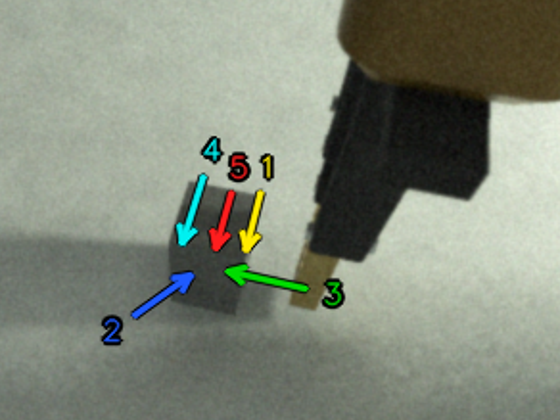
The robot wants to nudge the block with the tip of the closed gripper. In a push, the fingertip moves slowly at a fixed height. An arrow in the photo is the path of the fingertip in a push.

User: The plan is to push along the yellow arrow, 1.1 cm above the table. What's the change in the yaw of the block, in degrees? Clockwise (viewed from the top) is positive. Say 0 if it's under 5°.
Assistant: 23
